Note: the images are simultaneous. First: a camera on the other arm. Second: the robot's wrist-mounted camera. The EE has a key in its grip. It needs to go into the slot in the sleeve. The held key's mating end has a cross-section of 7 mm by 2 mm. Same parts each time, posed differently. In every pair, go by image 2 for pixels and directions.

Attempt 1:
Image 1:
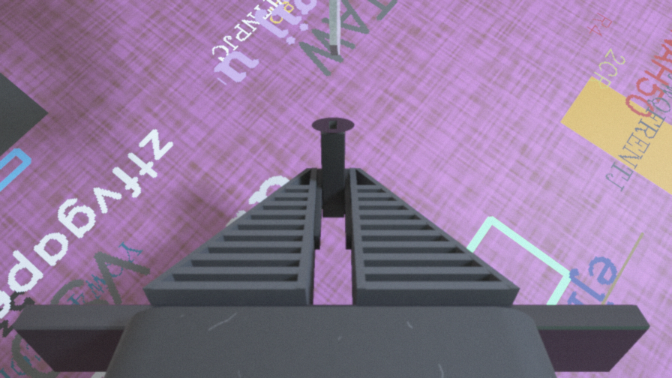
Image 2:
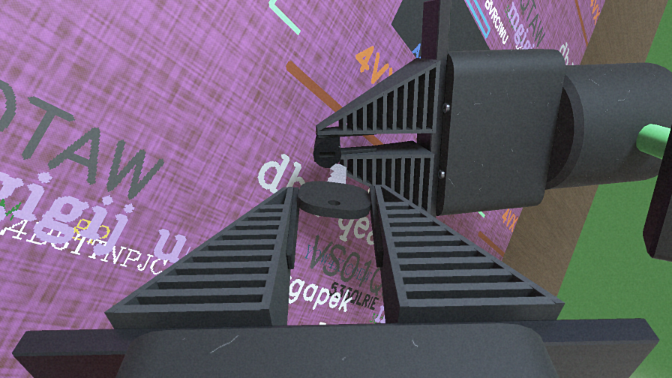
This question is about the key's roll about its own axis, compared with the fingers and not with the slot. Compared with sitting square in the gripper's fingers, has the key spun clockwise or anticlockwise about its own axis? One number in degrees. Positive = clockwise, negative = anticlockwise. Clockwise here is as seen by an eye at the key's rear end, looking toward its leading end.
8
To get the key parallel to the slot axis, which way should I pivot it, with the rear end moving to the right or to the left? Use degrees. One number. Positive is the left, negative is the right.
-2

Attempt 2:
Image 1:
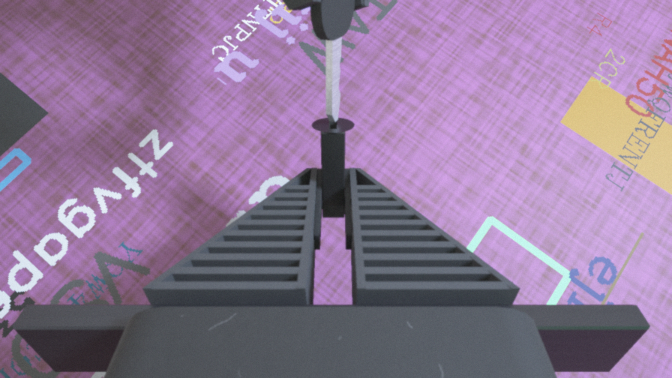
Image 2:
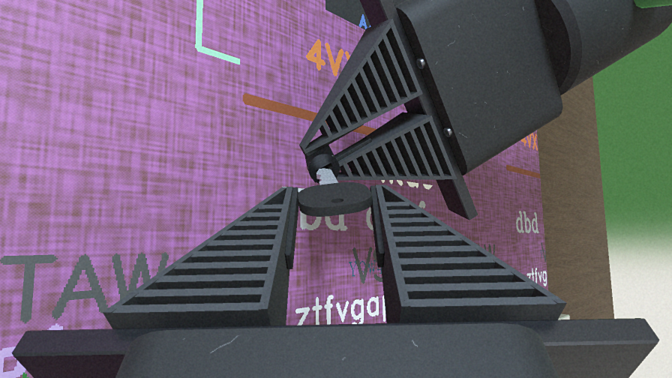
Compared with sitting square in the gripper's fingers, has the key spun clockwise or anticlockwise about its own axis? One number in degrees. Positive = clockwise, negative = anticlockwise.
-3
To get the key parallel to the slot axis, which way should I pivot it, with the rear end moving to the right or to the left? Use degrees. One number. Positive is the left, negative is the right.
2
